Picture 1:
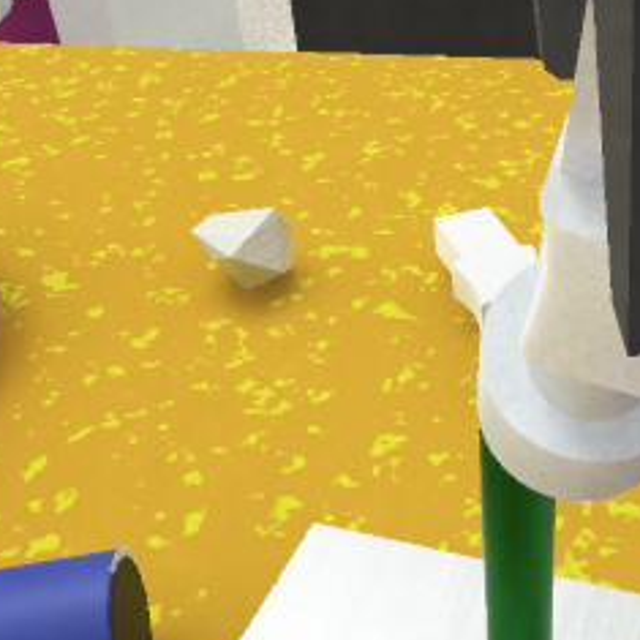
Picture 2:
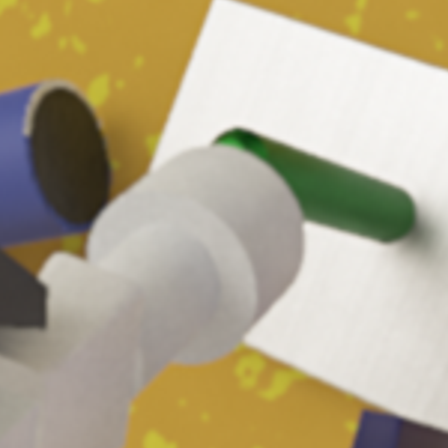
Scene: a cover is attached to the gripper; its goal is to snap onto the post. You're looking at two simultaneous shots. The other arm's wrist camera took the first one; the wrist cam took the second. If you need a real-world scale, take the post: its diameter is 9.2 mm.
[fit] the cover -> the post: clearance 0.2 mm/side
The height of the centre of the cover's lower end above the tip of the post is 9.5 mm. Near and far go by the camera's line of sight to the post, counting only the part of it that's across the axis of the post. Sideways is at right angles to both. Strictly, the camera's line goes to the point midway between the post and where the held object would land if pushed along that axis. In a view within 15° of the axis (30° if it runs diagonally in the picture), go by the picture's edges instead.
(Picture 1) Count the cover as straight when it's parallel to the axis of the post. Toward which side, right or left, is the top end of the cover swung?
right
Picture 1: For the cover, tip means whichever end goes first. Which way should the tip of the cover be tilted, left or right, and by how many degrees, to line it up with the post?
Right, 4 degrees
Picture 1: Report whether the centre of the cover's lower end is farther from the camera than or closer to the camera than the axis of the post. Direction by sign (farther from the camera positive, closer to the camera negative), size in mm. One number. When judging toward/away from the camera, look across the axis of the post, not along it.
-9
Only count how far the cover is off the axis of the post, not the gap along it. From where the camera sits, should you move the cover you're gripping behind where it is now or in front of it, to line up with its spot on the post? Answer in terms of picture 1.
Behind
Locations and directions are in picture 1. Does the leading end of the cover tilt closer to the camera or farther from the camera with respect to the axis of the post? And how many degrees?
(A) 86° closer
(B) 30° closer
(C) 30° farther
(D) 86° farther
C
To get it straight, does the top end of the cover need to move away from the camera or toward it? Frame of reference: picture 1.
Away
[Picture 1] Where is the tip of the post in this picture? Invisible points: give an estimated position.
[517, 416]
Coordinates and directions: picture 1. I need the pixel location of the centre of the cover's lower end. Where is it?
[578, 403]
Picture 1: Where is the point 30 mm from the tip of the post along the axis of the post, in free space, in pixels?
[515, 180]
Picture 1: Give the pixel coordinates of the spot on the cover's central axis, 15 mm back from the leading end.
[597, 344]
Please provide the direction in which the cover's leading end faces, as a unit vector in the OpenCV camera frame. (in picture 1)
[-0.08, 0.41, 0.91]
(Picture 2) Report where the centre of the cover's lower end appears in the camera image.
[223, 229]
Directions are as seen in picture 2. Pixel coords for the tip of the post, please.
[226, 160]
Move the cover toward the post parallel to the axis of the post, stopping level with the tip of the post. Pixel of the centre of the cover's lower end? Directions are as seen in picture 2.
[261, 239]
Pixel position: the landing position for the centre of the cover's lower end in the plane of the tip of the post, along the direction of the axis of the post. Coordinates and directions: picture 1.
[575, 471]
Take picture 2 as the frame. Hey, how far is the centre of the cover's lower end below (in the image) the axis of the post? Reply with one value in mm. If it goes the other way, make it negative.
8
